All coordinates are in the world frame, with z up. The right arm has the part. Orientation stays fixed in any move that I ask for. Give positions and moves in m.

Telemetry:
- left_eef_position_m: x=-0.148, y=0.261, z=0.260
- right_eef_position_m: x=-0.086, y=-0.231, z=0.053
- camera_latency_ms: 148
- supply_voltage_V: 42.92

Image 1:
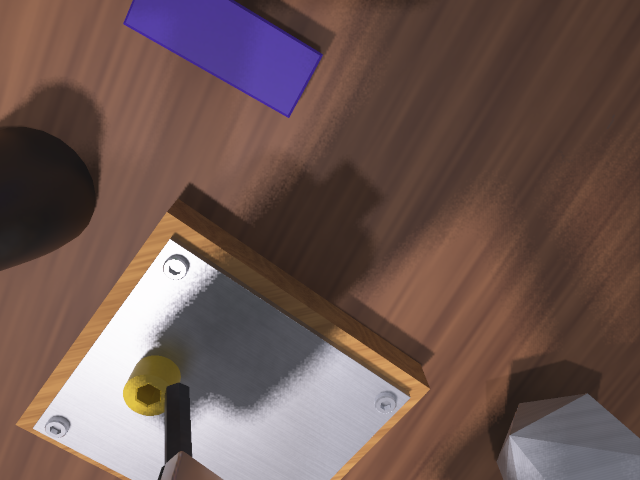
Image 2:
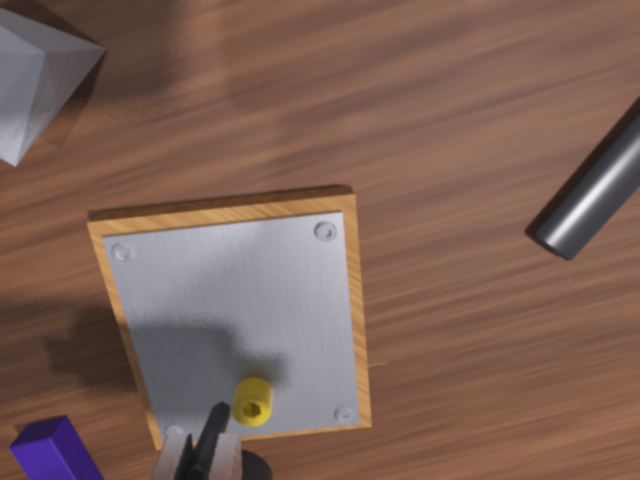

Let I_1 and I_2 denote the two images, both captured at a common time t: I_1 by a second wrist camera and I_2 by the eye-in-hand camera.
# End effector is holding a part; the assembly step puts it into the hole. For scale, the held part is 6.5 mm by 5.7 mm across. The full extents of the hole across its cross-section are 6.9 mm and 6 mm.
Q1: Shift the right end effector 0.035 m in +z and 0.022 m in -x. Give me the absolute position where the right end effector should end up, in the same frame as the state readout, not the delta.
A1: x=-0.108, y=-0.231, z=0.088

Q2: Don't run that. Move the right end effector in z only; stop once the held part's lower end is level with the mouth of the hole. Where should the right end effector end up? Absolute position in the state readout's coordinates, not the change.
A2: x=-0.086, y=-0.231, z=0.050
